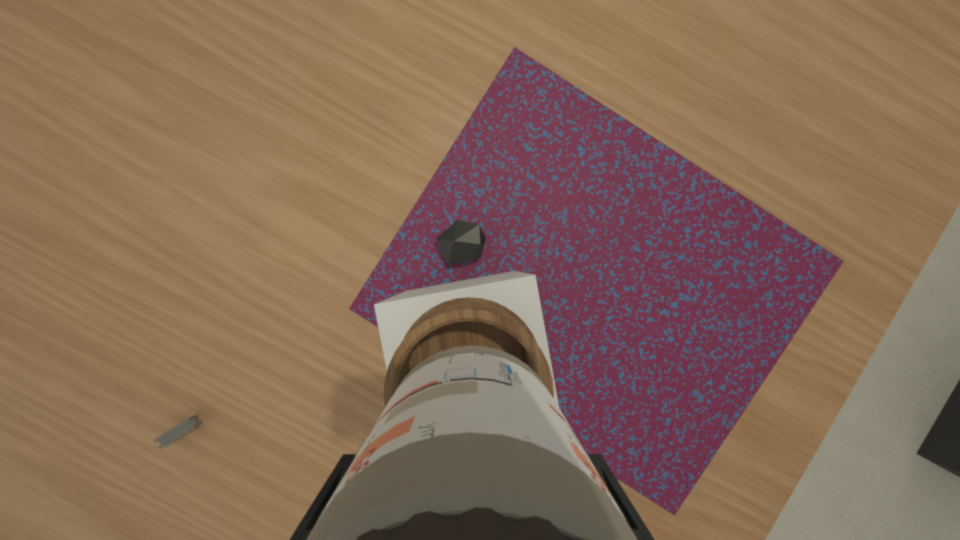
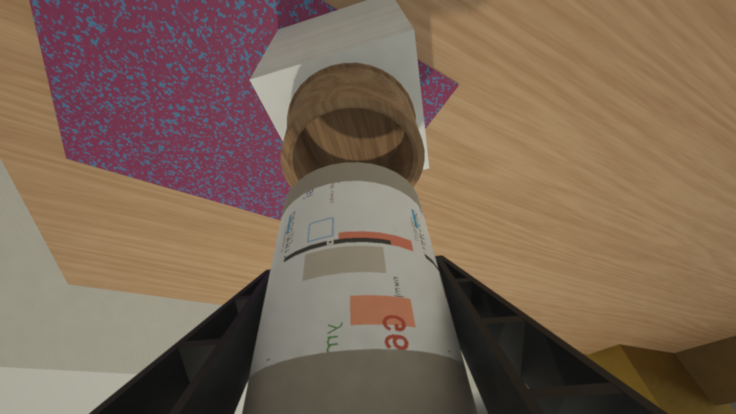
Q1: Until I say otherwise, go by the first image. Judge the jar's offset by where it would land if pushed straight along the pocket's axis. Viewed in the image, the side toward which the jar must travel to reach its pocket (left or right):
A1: Left
